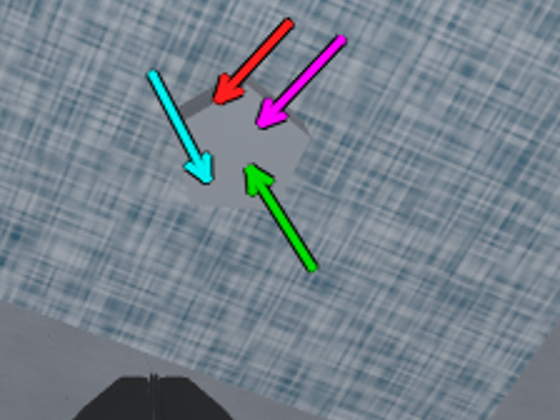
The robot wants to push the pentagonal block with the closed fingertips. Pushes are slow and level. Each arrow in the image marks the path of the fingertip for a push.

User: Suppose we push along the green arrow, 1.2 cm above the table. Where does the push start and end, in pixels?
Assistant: From (312, 267) to (250, 169)

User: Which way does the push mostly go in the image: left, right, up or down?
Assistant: up

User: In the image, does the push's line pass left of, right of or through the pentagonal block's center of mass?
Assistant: Through it

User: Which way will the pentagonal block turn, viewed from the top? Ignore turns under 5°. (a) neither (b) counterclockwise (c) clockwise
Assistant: a
